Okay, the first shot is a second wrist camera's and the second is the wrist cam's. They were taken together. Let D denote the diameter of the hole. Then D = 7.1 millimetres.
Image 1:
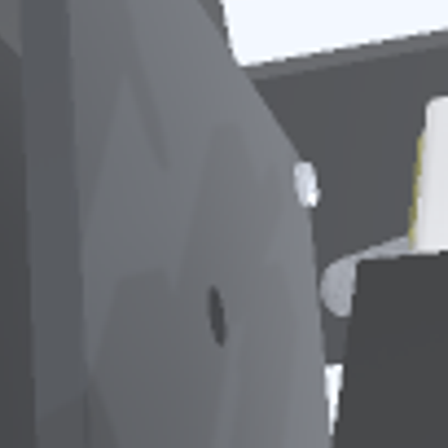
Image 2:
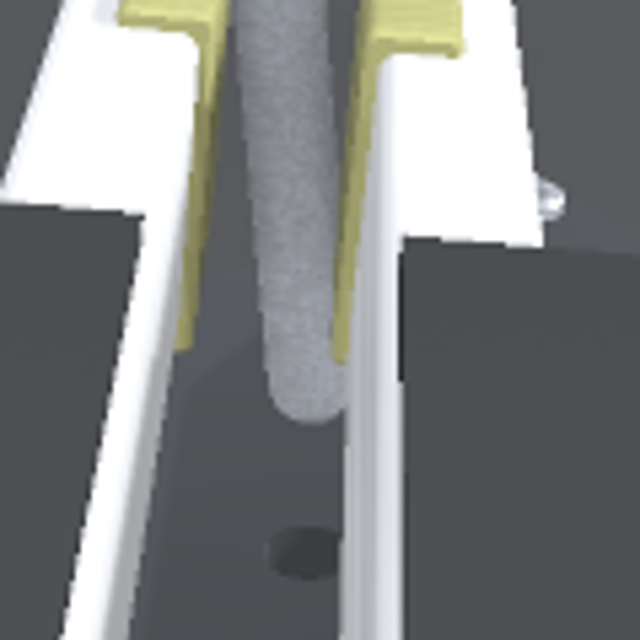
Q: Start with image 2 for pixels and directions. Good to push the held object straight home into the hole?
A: Not yet. Tilt the held object's tail end 7.6° right and 7.5° toward the camera, pivoting on its tip. Then guide it straight in.
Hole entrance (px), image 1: (216, 315)
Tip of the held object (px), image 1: (323, 297)
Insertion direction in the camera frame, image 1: [-0.98, 0.17, 0.13]
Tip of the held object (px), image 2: (315, 418)
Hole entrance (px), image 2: (307, 552)
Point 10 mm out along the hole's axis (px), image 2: (313, 444)
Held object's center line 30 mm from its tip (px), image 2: (282, 43)
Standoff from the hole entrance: 12.3 mm
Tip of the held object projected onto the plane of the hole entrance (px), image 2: (307, 551)
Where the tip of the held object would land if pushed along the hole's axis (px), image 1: (217, 314)
